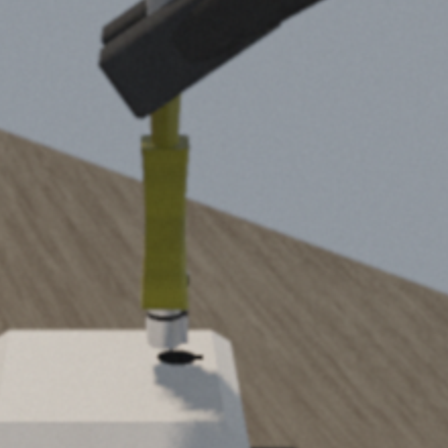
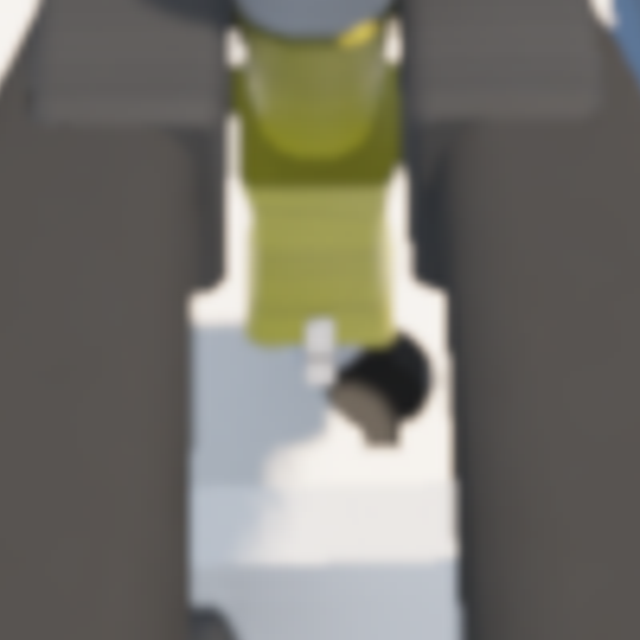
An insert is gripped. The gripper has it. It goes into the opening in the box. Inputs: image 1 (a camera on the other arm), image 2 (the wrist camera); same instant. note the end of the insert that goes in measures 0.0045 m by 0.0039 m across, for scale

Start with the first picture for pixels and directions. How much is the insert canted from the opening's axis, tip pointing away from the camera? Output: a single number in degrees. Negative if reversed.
0

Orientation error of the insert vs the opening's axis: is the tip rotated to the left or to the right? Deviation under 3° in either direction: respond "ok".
ok

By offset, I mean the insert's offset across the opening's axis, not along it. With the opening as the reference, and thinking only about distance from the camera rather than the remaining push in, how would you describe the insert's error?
Closer to the camera than the target
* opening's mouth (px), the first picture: (177, 357)
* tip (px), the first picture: (164, 342)
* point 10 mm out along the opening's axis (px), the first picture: (178, 271)
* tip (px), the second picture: (320, 323)
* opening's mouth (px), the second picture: (380, 378)
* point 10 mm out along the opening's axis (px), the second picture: (381, 298)
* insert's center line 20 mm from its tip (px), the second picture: (316, 143)
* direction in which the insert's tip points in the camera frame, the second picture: [0.00, 0.52, 0.86]
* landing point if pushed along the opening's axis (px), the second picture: (320, 343)
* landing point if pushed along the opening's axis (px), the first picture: (164, 365)

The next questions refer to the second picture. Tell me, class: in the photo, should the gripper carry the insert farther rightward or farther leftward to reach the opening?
It should carry it farther rightward.

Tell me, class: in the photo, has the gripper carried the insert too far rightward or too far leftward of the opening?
It has carried it too far leftward.
